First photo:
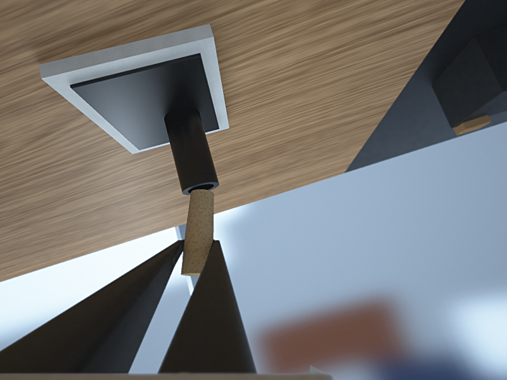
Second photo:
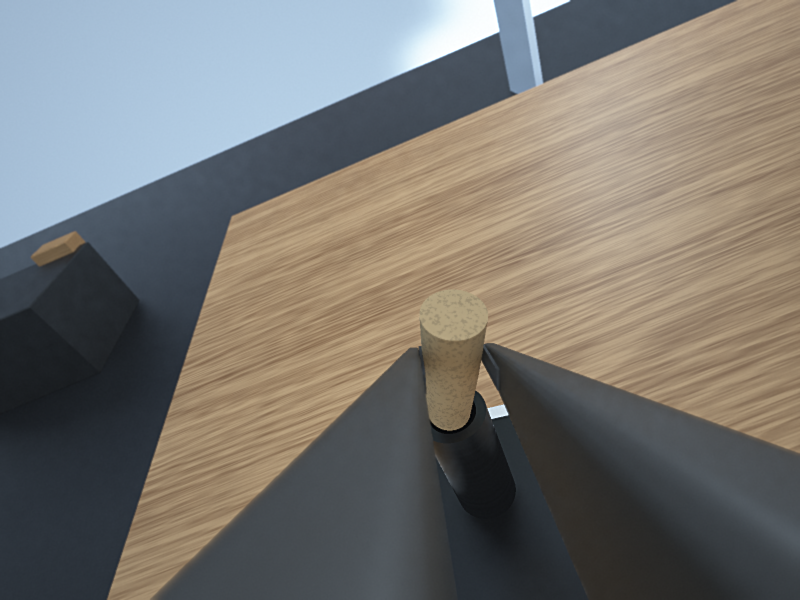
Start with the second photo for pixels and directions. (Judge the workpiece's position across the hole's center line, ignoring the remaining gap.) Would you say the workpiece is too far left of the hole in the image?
Yes
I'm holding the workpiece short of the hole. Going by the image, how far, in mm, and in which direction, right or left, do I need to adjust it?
1 mm, right
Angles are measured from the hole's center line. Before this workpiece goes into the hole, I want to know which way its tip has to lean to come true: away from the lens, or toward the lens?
Toward the lens
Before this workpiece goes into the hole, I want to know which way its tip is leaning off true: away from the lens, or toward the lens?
Away from the lens
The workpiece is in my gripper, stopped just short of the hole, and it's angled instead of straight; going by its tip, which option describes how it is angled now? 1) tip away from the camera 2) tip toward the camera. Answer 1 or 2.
1
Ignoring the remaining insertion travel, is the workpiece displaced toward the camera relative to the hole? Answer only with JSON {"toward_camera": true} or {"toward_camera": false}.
{"toward_camera": true}
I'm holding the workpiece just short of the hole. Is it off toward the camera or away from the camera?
It's off toward the camera.
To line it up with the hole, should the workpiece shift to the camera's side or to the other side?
the other side
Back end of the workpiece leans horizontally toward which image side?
Right
